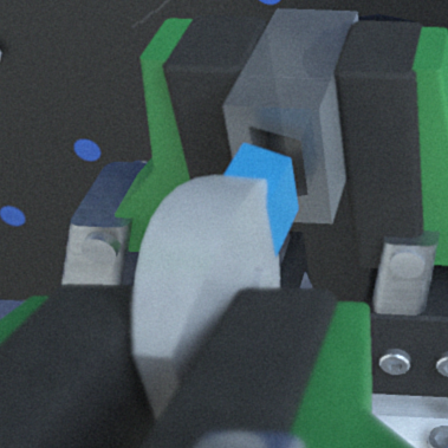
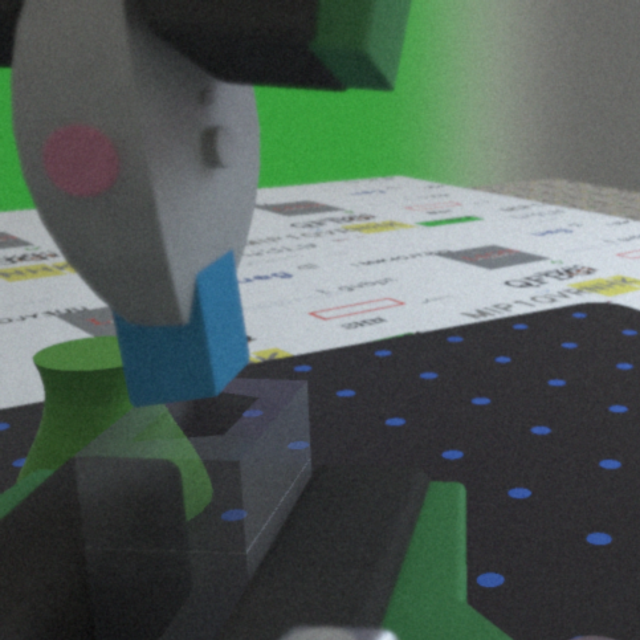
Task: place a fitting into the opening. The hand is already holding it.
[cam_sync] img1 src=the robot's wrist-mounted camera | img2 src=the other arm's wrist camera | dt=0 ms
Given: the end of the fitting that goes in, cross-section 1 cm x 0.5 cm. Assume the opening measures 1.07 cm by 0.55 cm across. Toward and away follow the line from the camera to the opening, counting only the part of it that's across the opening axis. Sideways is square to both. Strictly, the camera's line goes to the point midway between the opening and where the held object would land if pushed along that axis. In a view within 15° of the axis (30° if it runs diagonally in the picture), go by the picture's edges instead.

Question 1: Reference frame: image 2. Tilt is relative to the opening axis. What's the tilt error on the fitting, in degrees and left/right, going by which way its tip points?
5° right

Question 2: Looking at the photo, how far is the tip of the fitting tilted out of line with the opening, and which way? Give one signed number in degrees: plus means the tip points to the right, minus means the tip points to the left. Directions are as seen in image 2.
5°

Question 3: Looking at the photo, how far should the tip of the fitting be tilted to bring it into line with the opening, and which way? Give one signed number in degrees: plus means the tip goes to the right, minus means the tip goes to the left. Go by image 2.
-5°
